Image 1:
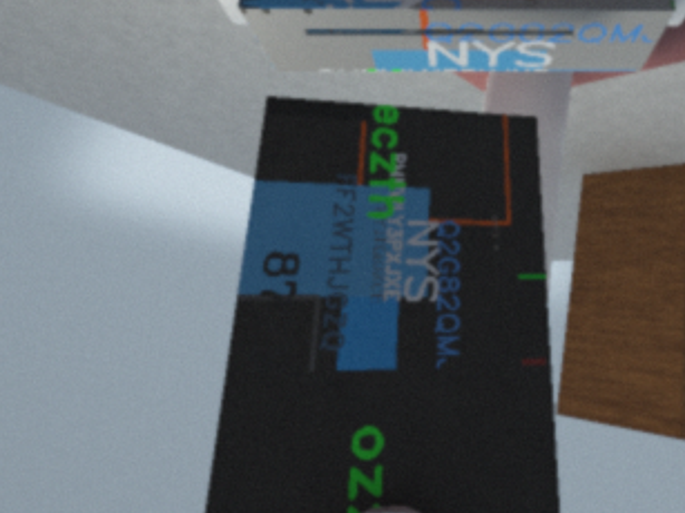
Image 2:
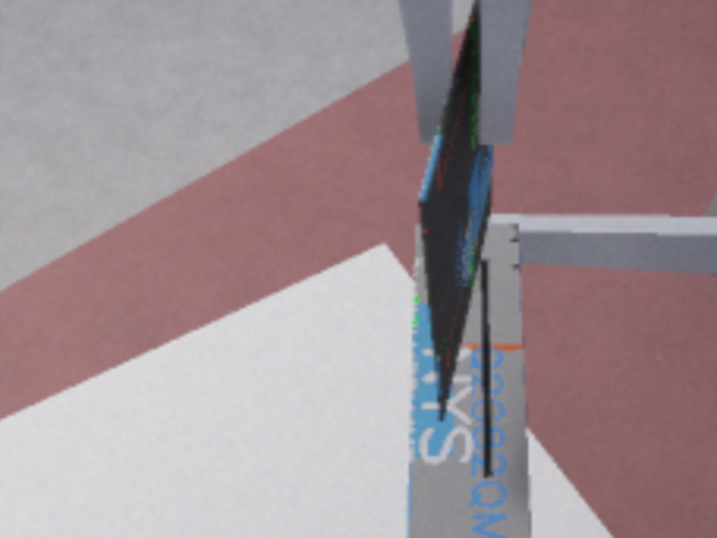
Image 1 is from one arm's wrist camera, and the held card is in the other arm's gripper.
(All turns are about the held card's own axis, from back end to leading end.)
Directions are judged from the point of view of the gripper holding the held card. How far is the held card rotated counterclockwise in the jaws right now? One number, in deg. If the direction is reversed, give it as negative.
-12
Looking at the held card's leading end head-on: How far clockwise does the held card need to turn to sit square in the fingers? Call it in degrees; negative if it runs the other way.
12
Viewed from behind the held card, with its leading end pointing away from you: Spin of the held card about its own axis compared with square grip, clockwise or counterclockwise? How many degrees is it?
12° clockwise
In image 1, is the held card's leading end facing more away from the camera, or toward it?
away
